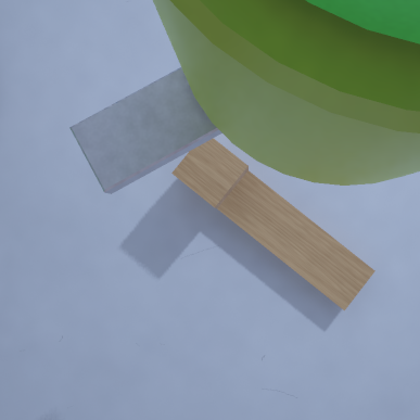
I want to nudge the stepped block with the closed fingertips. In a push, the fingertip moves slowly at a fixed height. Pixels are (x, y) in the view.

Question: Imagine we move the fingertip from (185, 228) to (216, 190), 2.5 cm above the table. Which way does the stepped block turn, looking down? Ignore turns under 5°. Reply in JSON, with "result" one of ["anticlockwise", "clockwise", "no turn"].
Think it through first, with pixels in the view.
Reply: In the view, it goes mostly up.
The center of mass is at (254, 207).
The push's line passes left of the center of mass.
Pushing up, left of the center of mass, turns it clockwise.
Answer: {"result": "clockwise"}
